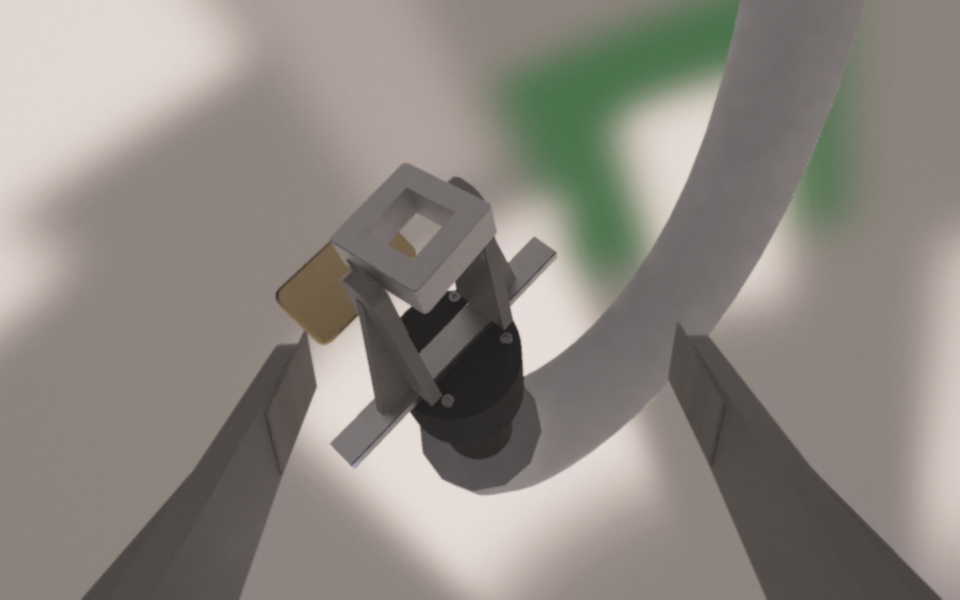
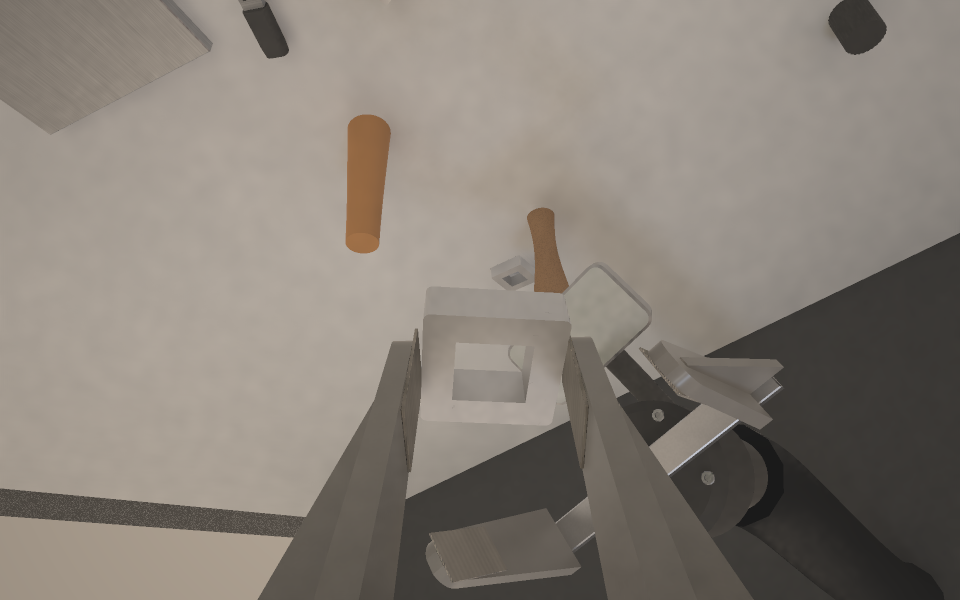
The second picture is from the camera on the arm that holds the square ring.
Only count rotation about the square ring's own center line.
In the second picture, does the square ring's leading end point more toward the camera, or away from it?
away
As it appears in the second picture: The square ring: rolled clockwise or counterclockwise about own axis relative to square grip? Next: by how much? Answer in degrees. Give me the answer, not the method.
6° clockwise
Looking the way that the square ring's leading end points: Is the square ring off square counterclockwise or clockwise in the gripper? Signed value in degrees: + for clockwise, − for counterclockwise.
6
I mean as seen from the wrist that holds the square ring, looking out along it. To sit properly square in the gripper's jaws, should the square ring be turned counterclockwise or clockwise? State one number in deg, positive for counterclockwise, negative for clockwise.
6
